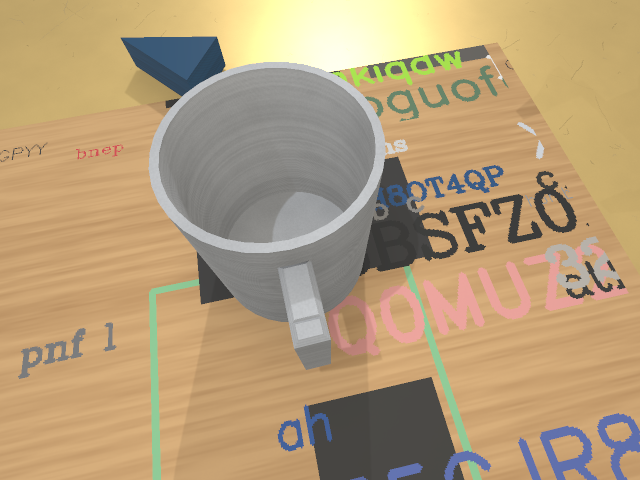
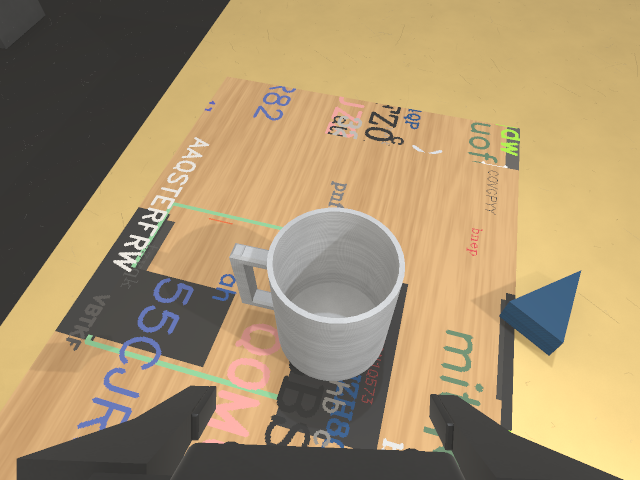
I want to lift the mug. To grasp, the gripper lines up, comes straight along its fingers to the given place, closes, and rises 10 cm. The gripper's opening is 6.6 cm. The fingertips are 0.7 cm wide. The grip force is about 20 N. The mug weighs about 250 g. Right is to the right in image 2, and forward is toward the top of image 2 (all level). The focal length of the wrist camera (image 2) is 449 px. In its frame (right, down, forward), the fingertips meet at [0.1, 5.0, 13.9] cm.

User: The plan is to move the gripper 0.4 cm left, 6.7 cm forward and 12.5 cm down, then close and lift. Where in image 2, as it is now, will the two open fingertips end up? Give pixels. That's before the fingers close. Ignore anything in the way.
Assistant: [261, 347] and [367, 351]

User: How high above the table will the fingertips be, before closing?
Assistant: 6.2 cm

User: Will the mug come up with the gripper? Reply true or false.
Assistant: false

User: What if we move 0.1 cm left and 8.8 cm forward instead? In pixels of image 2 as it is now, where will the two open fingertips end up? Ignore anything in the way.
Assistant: [243, 187] and [398, 191]

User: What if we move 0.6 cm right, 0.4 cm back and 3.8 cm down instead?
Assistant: [250, 438] and [427, 445]

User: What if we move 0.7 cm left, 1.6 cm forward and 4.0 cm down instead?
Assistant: [222, 386] and [385, 392]
